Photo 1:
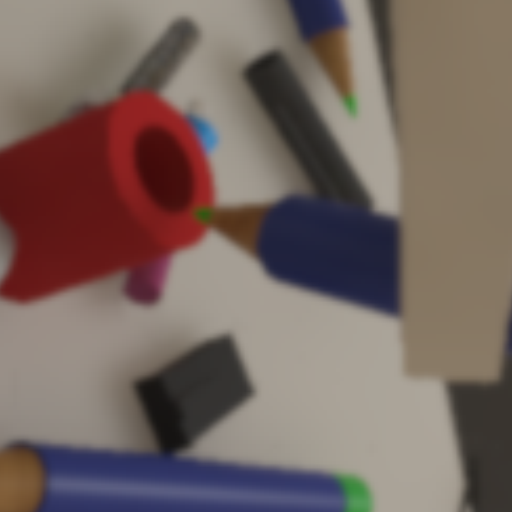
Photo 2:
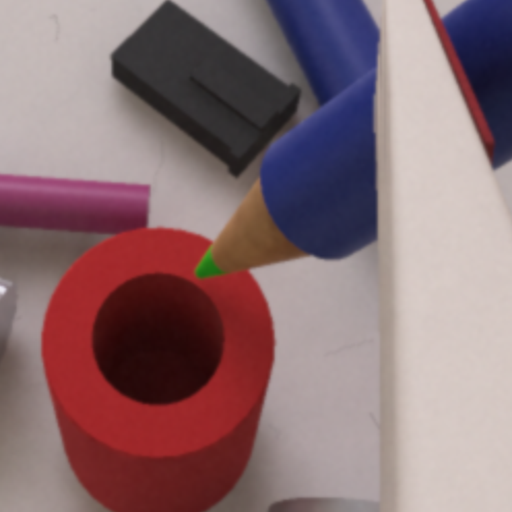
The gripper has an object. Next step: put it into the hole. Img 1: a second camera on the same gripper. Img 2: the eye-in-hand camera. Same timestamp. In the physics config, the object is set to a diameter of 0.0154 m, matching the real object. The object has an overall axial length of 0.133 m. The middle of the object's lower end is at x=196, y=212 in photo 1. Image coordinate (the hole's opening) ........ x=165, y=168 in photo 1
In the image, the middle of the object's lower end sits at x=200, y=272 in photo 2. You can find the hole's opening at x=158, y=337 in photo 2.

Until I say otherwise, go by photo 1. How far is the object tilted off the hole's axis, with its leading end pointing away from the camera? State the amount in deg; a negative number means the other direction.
22
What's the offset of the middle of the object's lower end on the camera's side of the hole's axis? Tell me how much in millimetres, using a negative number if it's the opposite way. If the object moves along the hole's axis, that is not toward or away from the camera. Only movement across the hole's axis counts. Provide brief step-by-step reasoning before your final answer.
Photo 1: leading end at x=196, y=212, hole at x=165, y=168
Photo 2: leading end at x=200, y=272, hole at x=158, y=337
Let g be the gap along the axis, d the offset away from photo 1's camera, and s the offset downward in photo 1
s ≈ 9.3 mm
In photo 1 it looks 2.2 mm out along the axis: 0.82 g + 0.58 d - 0.01 s = 2.2
In photo 2 it looks 5.5 mm across the axis (right is positive): -0.74 d + 0.67 s = 5.5
Solving: g = 2.1 mm, d = 1.0 mm
So: -1.0
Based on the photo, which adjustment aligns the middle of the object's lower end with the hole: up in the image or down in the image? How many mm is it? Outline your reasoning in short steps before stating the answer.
Leading end at x=196, y=212, hole at x=165, y=168
Gap along the axis ≈ 2.1 mm
Pushed straight in, it lands at x=187, y=216
Its miss has a component of 51.9 px down in the image
Scale that way ≈ 5.57 px/mm
Offset = 51.9 / 5.57 = 9.3 mm
So: up, 9.3 mm
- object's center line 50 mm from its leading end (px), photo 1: x=397, y=267
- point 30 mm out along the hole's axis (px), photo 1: x=301, y=116
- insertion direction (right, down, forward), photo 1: [-0.86, 0.27, 0.44]
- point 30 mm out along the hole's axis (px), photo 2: x=157, y=248
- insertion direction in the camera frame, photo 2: [0.00, 0.56, 0.83]
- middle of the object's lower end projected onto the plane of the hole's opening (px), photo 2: x=199, y=278
